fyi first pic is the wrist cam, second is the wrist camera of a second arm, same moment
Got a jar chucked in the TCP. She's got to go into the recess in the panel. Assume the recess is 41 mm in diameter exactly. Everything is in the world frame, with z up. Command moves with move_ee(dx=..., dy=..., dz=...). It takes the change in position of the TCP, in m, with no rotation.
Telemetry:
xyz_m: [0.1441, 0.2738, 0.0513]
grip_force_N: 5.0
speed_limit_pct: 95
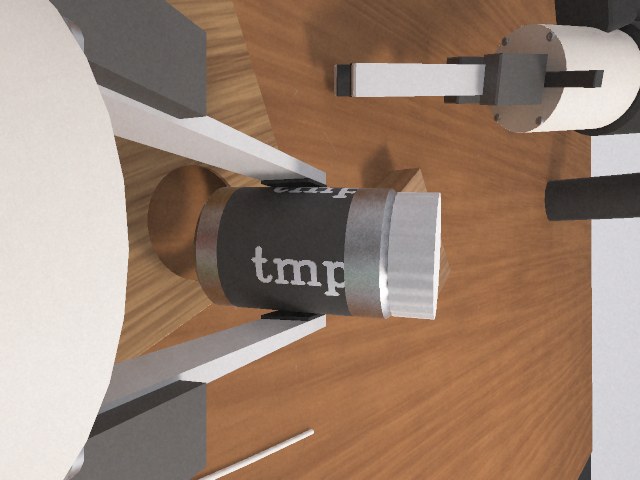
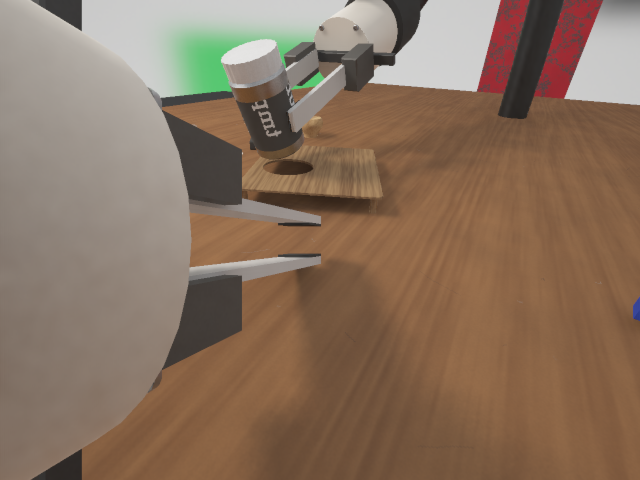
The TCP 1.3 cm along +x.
move_ee(dx=0.0130, dy=0.0000, dz=0.0000)
